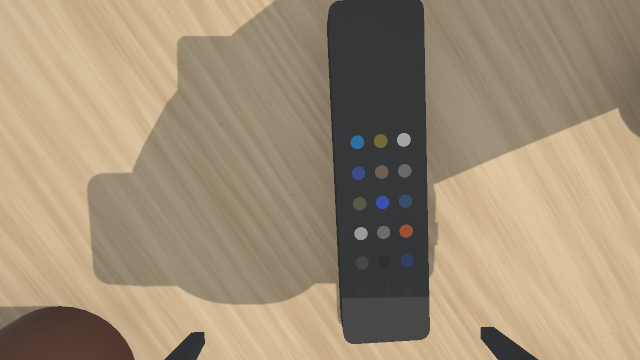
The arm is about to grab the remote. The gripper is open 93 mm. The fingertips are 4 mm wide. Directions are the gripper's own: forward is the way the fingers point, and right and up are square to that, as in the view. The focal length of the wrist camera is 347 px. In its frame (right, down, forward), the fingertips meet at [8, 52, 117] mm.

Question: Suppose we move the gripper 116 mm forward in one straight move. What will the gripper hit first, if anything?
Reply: The remote
